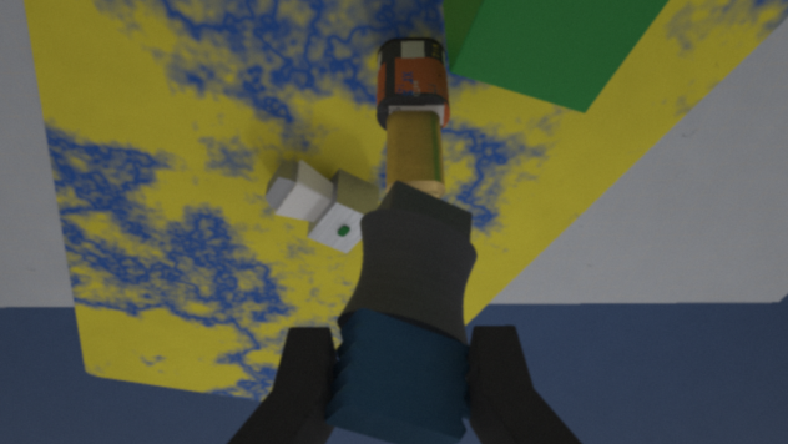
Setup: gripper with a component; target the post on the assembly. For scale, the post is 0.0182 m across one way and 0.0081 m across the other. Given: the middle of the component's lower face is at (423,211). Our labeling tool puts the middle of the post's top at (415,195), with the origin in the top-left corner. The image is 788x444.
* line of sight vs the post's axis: 45°

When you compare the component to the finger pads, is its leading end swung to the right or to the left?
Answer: right
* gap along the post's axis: 6.6 mm

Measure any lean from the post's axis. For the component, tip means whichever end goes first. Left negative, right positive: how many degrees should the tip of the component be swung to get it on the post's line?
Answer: -8°

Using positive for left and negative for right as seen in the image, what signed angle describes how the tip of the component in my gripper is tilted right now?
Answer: -8°

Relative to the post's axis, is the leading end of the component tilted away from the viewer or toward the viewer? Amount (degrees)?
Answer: 1° away

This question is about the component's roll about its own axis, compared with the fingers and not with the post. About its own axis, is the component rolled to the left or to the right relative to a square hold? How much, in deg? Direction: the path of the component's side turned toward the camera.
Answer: 26° right
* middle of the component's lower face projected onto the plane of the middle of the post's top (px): (423,195)

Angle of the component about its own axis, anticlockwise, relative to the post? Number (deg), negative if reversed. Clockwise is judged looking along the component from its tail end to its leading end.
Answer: -26

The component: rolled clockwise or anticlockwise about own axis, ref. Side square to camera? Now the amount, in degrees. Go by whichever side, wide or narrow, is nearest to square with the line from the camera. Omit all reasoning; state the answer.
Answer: 22° clockwise
